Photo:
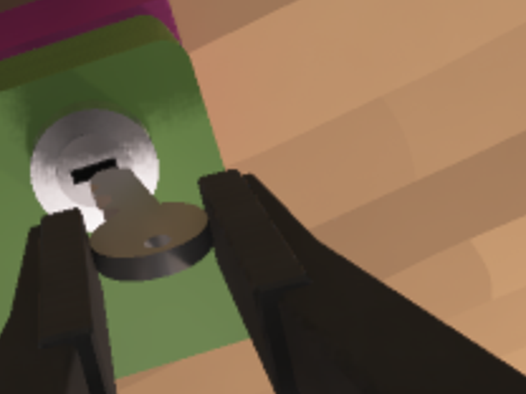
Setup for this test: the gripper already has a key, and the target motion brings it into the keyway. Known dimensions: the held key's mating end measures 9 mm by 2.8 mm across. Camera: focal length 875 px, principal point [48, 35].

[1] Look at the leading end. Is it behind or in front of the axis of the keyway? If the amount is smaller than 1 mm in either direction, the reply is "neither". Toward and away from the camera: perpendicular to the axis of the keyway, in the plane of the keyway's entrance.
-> neither
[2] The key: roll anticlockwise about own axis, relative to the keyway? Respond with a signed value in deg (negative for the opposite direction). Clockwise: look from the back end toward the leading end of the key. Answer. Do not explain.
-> -4
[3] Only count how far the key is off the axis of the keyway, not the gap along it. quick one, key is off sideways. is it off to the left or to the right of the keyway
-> to the right
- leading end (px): [105, 177]
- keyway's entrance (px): [94, 171]
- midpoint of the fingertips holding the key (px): [149, 236]
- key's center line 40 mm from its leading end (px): [164, 259]
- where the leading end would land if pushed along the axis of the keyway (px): [103, 167]
